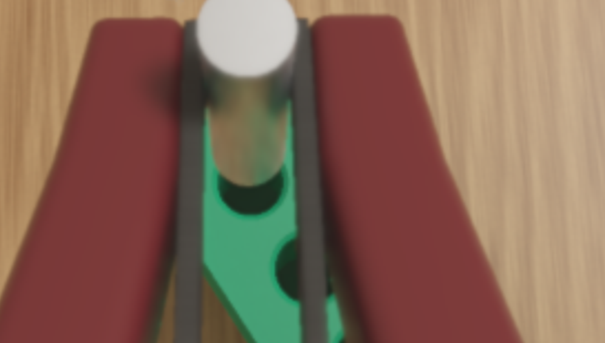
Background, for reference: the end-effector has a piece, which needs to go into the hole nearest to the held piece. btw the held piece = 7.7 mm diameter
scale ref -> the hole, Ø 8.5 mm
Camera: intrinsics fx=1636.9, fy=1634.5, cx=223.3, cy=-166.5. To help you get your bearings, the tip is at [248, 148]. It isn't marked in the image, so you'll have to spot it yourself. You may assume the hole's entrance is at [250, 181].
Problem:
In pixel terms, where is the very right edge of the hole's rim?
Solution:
[283, 181]
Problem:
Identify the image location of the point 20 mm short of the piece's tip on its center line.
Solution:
[247, 103]
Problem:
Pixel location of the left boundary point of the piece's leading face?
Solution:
[211, 148]
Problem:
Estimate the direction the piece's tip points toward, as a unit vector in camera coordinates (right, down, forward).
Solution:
[0.02, 0.39, 0.92]
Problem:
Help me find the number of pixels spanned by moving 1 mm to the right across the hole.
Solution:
7.9
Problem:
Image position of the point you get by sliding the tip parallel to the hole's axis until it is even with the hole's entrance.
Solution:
[250, 213]
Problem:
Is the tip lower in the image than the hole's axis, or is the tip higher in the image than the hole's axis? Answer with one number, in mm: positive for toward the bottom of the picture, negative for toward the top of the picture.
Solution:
4.1
